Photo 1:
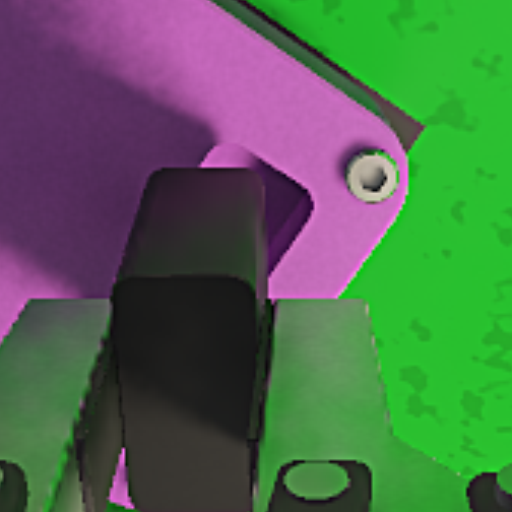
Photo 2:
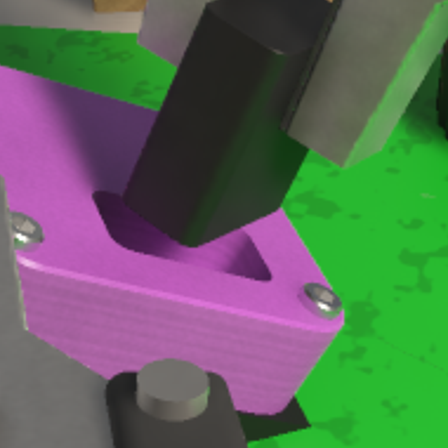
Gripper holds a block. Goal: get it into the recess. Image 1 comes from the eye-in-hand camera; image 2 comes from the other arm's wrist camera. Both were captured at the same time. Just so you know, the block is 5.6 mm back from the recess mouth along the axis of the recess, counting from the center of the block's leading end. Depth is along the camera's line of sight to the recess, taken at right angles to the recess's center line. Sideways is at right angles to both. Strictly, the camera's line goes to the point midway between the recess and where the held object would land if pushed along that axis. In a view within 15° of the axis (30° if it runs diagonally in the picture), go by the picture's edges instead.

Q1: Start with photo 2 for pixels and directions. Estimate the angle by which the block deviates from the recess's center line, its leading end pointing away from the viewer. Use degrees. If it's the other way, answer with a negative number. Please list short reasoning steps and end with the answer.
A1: If it were straight, the block would be seen about 66° from end-on
It's seen about 63° from end-on
Its back end leans 66 - 63 = 3° toward the viewer, so its leading end points away from the viewer
Answer: 3

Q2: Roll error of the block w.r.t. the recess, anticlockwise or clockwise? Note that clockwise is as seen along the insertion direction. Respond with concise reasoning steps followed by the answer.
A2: Across its leading end, its midline runs from (166, 177) to (239, 229)
Matched to the recess, that would run from (187, 176) to (218, 231)
So it's rolled about 35° anticlockwise
Answer: anticlockwise

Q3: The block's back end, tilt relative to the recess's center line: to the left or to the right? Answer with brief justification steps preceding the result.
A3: Leading end at (202, 203)
20 mm back along its center line: (264, 73)
If it were straight, that would be at (277, 77)
The difference has a component of 13.5 px to the left
At about 8.0 px/mm, that's 13.5 / 8.0 = 1.7 mm
Its back end leans asin(1.7 / 20) = 5° that way, so its leading end points to the right
Answer: left
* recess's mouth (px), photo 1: (210, 259)
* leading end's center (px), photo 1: (209, 276)
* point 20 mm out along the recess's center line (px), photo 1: (209, 324)
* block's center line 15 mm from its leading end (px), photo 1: (200, 337)
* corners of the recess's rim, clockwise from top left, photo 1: (222, 132), (323, 199), (199, 376), (99, 318)
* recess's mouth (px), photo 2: (182, 236)
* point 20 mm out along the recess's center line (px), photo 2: (255, 114)
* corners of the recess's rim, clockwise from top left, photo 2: (86, 186), (244, 226), (278, 285), (114, 247)
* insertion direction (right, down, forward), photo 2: [-0.41, 0.76, 0.50]
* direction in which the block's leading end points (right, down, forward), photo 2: [-0.32, 0.78, 0.53]
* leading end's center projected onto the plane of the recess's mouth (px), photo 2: (182, 236)
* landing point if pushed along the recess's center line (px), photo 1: (210, 259)

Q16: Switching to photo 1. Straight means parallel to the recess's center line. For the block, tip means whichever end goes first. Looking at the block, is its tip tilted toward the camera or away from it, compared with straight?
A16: toward

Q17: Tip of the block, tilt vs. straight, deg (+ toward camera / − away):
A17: 4°

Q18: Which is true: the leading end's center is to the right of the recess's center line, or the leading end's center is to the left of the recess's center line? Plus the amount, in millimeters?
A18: 0.0 mm
